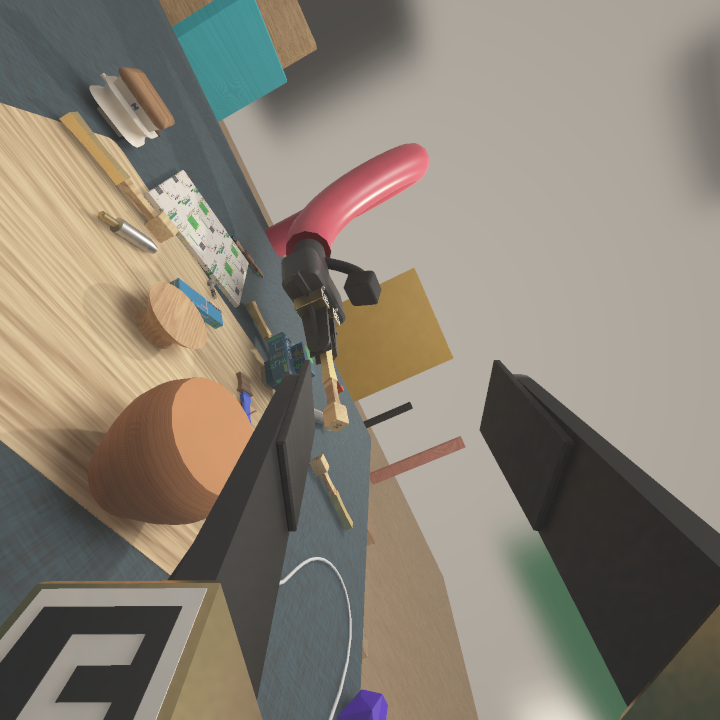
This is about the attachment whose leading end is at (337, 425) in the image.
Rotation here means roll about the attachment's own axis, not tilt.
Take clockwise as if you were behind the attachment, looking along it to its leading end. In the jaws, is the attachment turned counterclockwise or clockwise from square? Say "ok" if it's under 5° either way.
Clockwise

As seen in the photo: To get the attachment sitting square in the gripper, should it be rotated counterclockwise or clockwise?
Clockwise
